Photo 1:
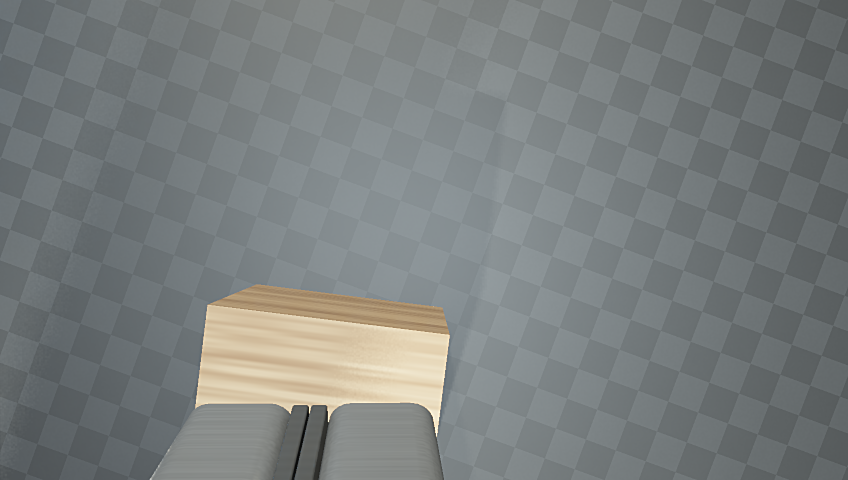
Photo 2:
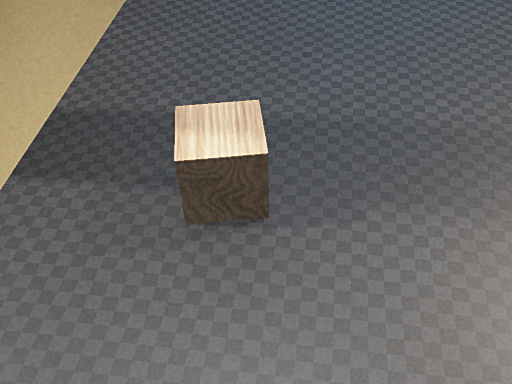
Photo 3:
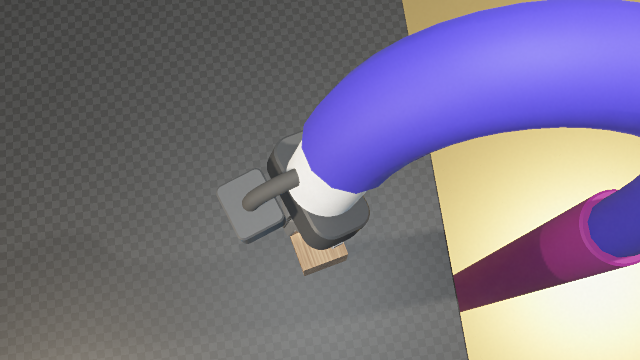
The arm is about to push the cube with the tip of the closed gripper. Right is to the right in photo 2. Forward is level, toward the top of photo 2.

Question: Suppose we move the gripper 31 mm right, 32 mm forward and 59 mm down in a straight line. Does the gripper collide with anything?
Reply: No
